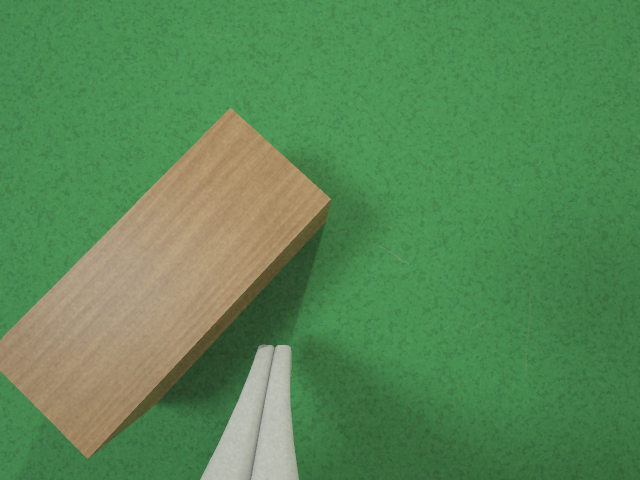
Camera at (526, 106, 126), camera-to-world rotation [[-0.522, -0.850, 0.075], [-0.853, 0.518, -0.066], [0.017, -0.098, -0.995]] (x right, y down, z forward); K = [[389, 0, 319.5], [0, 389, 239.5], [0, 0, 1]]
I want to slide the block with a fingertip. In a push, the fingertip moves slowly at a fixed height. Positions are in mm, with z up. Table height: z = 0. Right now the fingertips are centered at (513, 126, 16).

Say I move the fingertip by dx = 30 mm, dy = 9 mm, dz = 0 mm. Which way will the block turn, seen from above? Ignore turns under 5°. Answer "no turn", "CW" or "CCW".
no turn

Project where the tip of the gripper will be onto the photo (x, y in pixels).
(194, 280)
